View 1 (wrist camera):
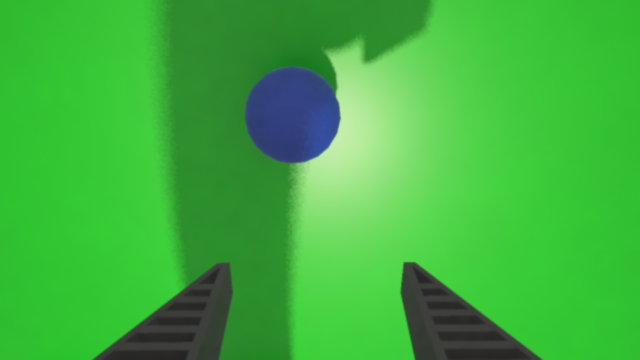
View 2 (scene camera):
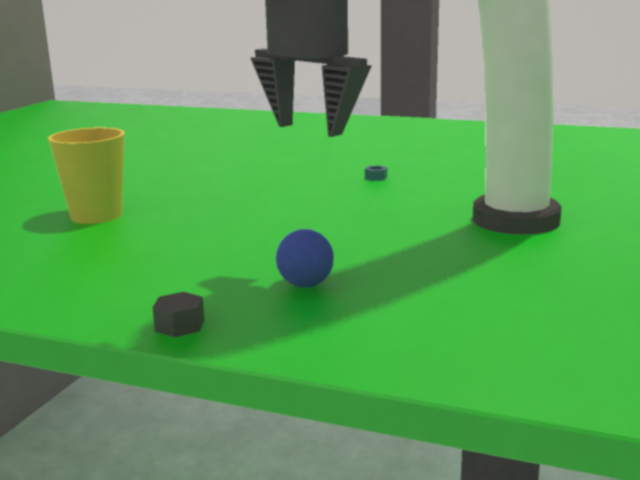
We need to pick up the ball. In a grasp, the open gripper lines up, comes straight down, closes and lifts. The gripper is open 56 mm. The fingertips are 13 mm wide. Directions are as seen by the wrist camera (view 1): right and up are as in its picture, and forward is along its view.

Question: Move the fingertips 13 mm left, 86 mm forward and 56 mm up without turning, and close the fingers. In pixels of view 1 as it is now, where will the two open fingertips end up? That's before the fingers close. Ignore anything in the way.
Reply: (238, 133) and (345, 133)

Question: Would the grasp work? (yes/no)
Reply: yes
